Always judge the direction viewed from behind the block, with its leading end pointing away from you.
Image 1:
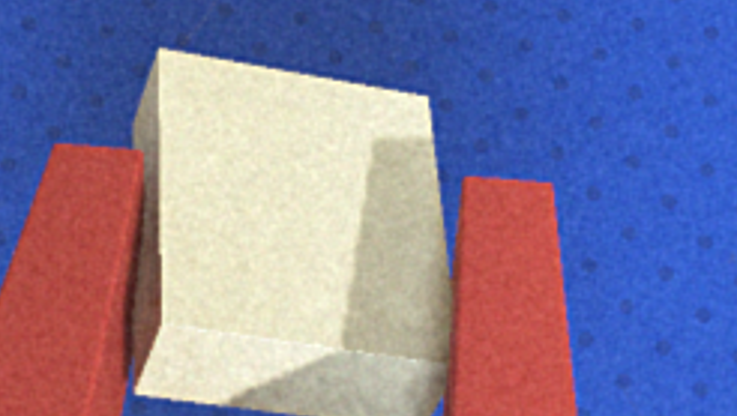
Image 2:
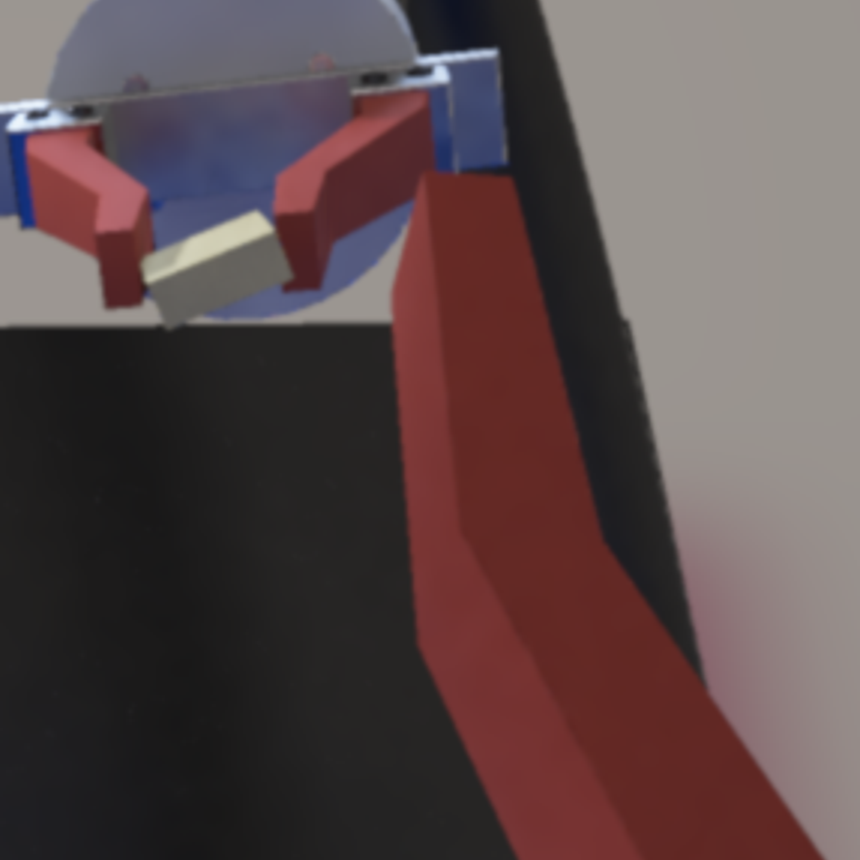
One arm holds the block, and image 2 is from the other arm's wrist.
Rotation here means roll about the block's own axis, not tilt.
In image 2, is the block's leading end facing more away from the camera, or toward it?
toward

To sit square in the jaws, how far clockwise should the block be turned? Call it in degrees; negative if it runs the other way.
-16
